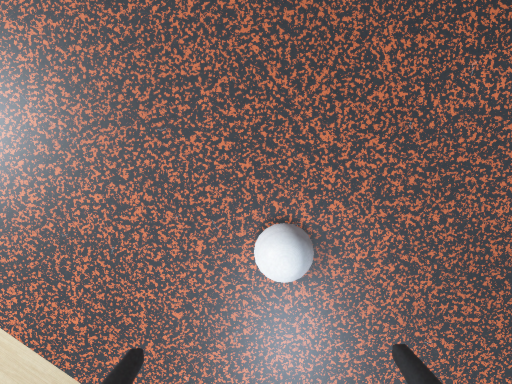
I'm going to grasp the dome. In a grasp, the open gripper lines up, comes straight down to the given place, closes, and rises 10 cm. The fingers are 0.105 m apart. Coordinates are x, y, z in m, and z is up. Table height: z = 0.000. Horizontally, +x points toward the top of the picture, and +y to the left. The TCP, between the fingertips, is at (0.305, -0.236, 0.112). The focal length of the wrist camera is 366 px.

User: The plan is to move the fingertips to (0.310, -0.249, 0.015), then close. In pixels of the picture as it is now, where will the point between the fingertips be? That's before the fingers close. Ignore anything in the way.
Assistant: (285, 259)

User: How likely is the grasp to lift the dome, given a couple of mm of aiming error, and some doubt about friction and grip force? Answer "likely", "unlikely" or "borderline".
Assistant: unlikely

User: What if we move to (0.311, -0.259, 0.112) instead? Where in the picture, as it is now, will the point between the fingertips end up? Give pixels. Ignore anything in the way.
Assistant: (324, 341)
